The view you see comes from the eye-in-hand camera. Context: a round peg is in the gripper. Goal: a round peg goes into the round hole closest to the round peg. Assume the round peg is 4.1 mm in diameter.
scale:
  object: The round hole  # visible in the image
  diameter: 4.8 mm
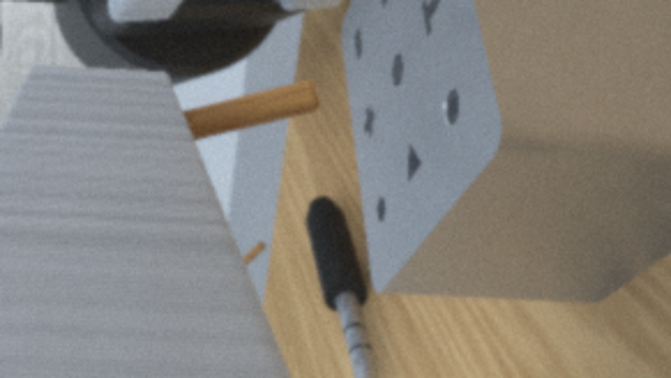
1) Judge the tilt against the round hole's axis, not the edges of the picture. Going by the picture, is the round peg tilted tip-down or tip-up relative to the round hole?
tip-up
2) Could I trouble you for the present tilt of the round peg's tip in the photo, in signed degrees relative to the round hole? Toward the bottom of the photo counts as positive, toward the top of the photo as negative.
-17°
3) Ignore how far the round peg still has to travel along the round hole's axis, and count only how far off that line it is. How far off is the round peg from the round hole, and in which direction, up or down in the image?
0.6 mm up
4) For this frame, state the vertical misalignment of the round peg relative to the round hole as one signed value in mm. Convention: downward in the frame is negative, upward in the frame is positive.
+0.6 mm
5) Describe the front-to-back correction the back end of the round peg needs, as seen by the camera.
Leaning toward the camera
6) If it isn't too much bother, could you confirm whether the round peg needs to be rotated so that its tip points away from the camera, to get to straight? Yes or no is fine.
Yes
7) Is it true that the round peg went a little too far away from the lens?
No
